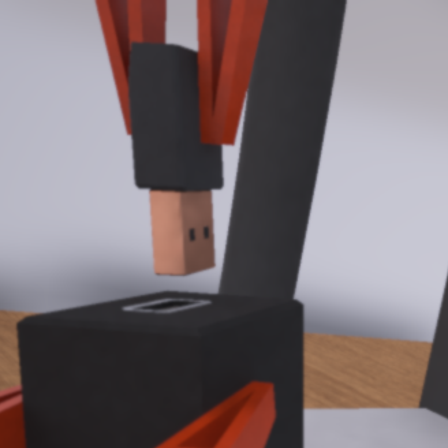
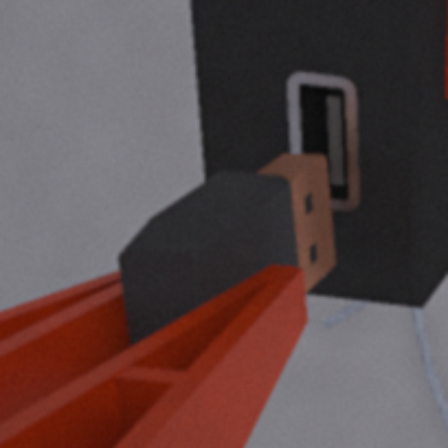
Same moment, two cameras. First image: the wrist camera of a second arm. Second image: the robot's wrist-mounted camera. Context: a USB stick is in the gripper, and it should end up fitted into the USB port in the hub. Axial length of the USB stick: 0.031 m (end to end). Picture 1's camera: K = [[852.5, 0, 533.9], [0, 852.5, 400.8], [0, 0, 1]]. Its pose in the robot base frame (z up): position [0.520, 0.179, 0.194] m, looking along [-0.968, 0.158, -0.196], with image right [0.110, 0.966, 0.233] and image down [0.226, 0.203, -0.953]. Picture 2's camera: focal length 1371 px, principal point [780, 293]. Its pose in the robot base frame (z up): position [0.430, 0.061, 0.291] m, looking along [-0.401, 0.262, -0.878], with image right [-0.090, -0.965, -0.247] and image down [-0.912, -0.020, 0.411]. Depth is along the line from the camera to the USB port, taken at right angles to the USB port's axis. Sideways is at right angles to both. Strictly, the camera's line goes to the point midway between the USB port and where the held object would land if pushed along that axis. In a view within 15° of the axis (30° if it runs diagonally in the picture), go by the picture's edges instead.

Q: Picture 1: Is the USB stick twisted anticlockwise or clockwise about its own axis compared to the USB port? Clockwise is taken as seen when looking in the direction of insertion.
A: Anticlockwise

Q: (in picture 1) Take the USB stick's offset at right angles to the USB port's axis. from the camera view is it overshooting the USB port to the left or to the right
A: to the right

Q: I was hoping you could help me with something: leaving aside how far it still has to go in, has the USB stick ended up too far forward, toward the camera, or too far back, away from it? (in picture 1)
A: back

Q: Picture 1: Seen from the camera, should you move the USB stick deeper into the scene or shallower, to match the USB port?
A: Shallower

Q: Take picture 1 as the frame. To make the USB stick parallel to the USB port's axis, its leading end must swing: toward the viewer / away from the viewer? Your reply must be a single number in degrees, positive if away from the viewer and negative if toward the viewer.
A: -2
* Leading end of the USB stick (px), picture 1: [186, 271]
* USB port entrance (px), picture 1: [168, 305]
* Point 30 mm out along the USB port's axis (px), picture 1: [161, 87]
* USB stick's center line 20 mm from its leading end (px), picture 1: [178, 132]
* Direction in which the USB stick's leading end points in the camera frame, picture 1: [-0.05, 0.97, 0.26]
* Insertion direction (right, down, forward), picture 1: [-0.06, 0.97, 0.22]
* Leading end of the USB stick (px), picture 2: [310, 209]
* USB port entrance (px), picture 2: [324, 142]
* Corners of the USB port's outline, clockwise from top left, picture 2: [298, 82], [345, 88], [349, 201], [303, 195]
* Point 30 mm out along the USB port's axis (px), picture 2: [190, 252]
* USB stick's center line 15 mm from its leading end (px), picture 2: [249, 260]
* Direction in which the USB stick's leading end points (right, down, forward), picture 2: [0.06, -0.37, 0.92]
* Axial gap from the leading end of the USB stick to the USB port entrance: 4.6 mm
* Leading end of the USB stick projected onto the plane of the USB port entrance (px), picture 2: [327, 194]
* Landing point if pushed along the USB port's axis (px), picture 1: [187, 301]
